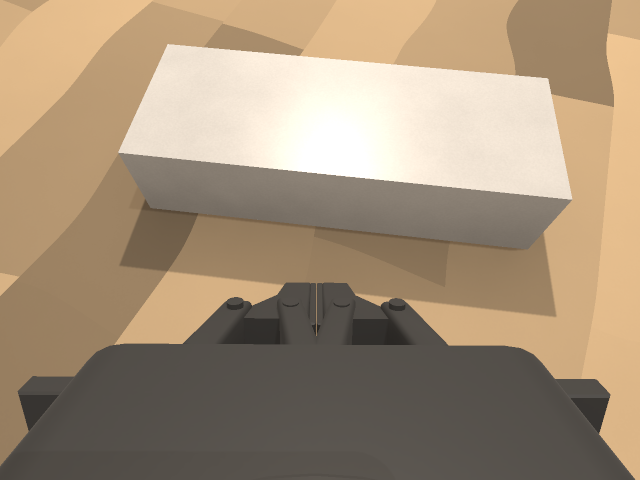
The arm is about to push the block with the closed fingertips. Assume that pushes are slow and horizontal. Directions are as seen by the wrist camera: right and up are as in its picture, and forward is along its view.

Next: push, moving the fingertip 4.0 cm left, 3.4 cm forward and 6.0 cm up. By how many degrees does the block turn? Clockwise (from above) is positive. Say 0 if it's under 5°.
15
